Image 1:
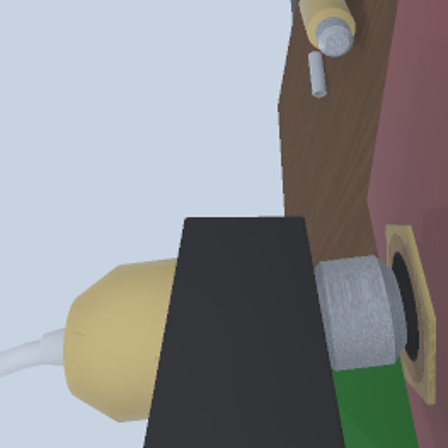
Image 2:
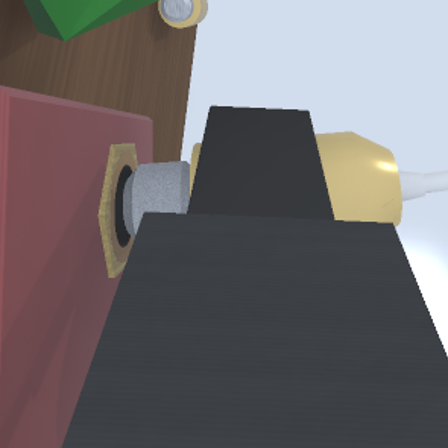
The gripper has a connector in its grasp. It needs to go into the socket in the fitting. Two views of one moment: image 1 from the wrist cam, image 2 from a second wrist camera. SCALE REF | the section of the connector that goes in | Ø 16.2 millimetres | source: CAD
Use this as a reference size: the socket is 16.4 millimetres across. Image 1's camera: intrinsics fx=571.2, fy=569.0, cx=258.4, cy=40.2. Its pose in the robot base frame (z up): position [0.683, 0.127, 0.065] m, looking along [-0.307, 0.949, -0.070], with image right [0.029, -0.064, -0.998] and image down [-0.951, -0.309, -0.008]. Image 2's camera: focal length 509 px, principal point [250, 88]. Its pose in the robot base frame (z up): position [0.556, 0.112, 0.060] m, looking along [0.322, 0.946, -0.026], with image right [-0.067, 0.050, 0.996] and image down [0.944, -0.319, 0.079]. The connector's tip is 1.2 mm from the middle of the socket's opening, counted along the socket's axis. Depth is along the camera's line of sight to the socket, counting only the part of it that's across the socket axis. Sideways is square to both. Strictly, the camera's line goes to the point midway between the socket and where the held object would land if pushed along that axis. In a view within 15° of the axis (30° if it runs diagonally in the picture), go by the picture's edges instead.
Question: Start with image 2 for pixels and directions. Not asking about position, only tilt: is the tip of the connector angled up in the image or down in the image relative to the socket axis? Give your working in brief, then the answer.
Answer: Tip at [131, 205]
50 mm back along its center line: [379, 187]
If it were straight, that would be at [379, 202]
The difference has a component of 14.8 px up in the image
At about 5.12 px/mm, that's 14.8 / 5.12 = 2.9 mm
Its rear end leans asin(2.9 / 50) = 3° that way, so its tip points down in the image
Answer: Down
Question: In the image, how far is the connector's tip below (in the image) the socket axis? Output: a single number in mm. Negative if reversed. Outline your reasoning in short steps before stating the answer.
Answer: Tip at [131, 205], socket at [125, 205]
Gap along the axis ≈ 1.2 mm
Pushed straight in, it lands at [125, 205]
Its miss has a component of 0.1 px down in the image
Scale that way ≈ 5.07 px/mm
Offset = 0.1 / 5.07 = 0.0 mm
Answer: 0.0
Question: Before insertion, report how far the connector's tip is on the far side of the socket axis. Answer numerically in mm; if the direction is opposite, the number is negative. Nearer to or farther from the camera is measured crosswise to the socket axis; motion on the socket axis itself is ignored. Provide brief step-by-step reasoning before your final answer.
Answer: Image 2: tip at [131, 205], socket at [125, 205]
Image 1: tip at [397, 305], socket at [404, 304]
Let g be the gap along the axis, d the offset away from image 2's camera, and s the offset downward in image 2
s ≈ 0.0 mm
In image 2 it looks 1.1 mm out along the axis: 0.97 g + 0.25 d = 1.1
In image 1 it looks 0.1 mm across the axis (down is positive): -0.97 d - 0.26 s = 0.1
Solving: g = 1.2 mm, d = -0.1 mm
Answer: -0.1
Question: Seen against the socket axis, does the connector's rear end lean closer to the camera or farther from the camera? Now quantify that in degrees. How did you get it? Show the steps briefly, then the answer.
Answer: If it were straight, the connector would be seen about 76° from end-on
It's seen about 74° from end-on
Its rear end leans 76 - 74 = 2° closer to the camera, so its tip points farther from the camera
Answer: 2° closer
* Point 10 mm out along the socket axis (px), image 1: [343, 308]
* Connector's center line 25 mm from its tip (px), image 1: [245, 324]
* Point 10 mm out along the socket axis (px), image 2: [174, 204]
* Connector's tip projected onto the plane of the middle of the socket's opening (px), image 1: [404, 305]
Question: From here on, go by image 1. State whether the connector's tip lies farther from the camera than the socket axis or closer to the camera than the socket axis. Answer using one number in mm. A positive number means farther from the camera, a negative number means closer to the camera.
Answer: 0.0
